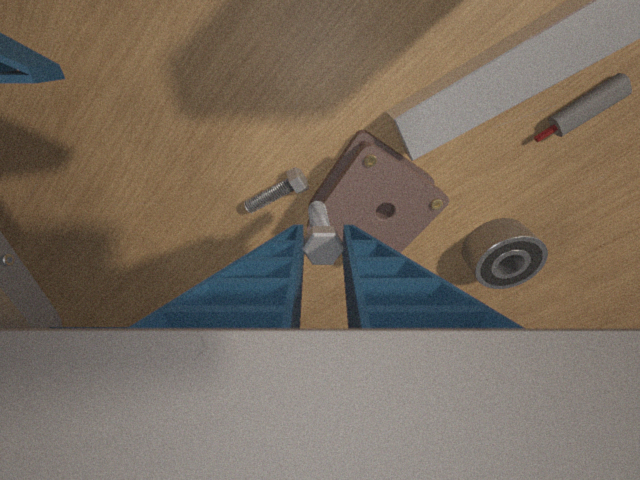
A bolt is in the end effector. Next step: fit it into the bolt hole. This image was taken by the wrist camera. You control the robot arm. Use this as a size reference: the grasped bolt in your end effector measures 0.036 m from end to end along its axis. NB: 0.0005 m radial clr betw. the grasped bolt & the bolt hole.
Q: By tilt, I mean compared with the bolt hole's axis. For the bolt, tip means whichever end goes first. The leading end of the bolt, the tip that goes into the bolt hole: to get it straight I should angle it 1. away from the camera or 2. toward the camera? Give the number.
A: 2
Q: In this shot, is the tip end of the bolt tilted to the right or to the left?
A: It's tilted to the left.
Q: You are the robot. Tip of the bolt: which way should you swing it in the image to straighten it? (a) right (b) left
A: a
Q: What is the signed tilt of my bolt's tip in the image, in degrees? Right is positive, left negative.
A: -5°
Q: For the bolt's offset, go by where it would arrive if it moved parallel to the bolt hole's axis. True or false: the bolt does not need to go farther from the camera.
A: False
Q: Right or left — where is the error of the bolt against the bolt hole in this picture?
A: Left
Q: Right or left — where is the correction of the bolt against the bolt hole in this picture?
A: Right
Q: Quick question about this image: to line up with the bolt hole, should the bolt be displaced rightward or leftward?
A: It should be displaced rightward.
